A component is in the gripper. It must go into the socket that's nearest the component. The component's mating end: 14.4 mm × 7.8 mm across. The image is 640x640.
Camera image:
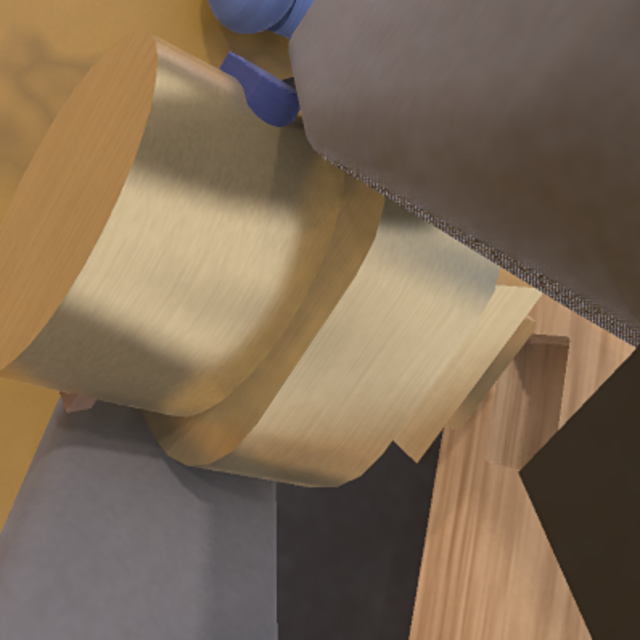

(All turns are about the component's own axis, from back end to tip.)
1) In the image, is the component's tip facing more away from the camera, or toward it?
Away
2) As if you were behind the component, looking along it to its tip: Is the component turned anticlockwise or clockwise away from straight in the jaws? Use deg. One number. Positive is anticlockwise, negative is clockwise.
6
